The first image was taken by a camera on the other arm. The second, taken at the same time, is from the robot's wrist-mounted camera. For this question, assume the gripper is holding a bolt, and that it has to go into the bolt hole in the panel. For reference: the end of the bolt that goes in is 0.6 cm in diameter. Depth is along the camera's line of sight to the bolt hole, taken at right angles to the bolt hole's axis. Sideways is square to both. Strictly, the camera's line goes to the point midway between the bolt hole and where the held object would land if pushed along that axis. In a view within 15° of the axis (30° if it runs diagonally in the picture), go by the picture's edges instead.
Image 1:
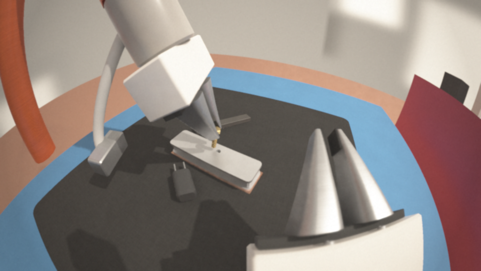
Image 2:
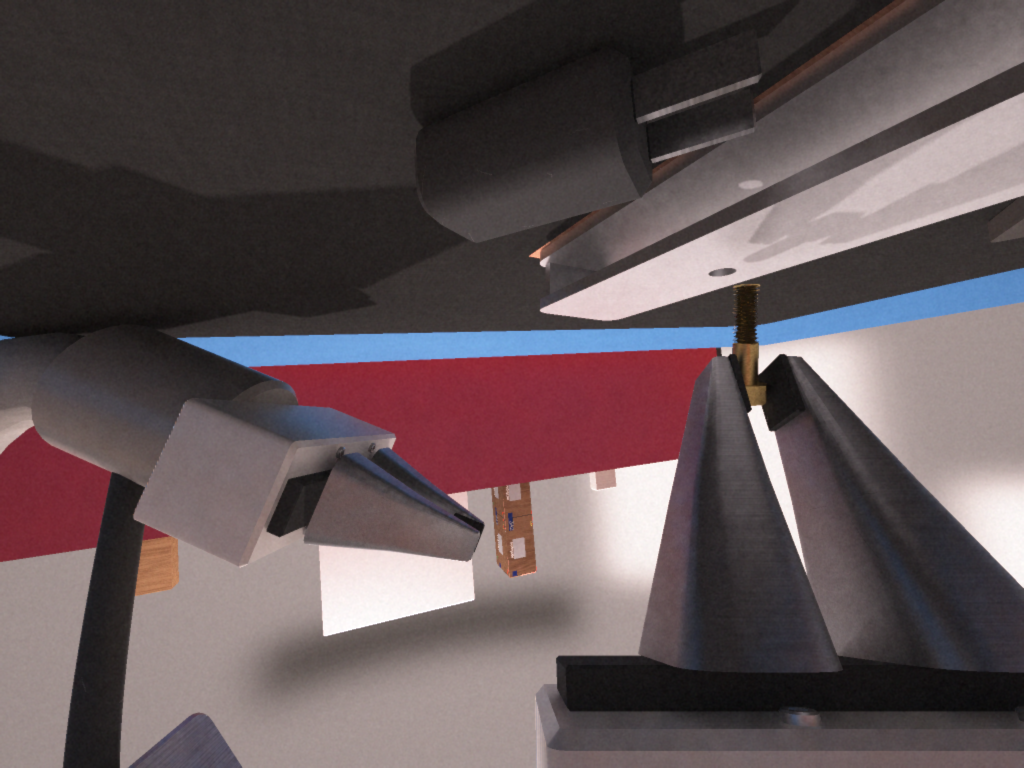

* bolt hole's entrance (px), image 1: (218, 151)
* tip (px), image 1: (213, 146)
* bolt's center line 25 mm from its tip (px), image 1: (216, 131)
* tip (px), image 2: (746, 284)
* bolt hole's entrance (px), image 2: (722, 272)
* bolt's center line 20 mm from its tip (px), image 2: (745, 367)
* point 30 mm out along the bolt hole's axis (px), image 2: (728, 388)
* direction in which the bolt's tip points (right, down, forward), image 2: [-0.04, -0.99, -0.11]
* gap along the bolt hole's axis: 5.2 mm
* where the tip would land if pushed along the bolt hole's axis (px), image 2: (745, 263)
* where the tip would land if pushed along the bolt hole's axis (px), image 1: (213, 149)

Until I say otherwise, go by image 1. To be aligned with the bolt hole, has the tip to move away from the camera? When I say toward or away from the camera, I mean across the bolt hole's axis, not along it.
no

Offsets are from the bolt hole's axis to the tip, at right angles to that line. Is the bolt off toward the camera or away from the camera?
away from the camera

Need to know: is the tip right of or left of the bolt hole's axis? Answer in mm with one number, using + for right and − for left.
-5.4

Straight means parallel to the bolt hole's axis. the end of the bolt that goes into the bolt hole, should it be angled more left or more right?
right

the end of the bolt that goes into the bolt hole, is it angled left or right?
left

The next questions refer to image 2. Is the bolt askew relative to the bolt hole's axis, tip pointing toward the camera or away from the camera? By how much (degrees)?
toward, 12 deg

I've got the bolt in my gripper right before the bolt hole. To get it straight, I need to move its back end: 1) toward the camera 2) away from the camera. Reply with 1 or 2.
1
